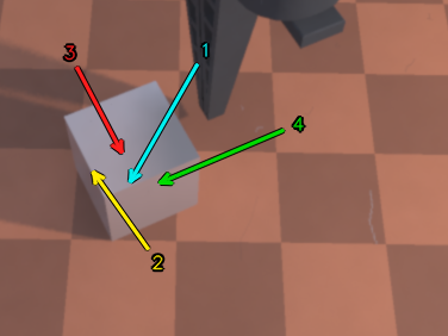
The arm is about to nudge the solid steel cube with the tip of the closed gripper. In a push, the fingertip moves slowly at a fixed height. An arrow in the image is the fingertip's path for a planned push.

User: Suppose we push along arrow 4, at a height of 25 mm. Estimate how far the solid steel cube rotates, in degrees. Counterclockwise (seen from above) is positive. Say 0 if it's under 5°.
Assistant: -21
